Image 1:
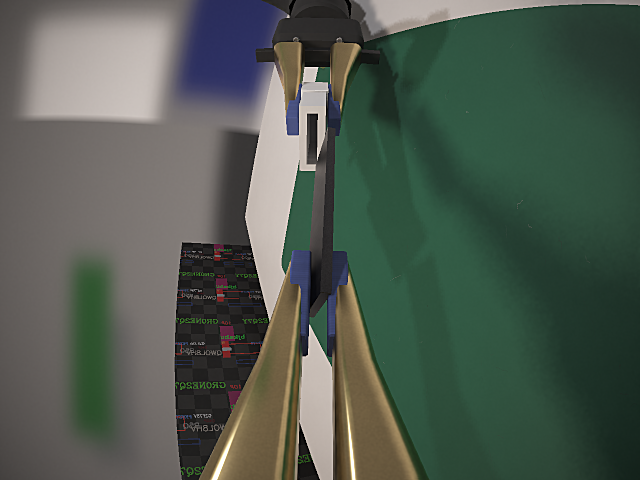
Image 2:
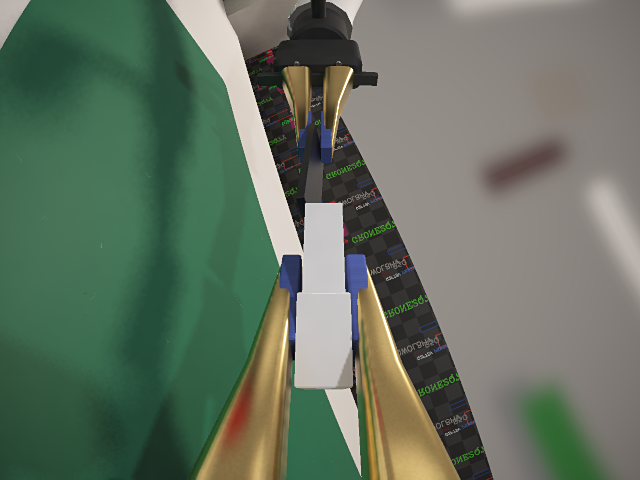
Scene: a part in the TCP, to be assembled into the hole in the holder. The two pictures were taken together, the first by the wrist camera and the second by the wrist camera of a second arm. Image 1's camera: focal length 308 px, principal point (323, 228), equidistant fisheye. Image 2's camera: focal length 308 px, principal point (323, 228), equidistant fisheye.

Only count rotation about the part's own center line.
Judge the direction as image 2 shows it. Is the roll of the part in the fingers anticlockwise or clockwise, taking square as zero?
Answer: anticlockwise
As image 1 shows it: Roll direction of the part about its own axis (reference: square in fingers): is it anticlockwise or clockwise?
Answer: clockwise
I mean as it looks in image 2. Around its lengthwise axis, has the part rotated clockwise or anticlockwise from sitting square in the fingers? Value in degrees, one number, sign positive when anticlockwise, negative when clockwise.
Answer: 12
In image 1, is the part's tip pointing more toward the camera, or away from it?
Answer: away
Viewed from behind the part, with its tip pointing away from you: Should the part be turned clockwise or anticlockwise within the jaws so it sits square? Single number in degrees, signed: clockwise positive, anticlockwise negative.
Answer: -12
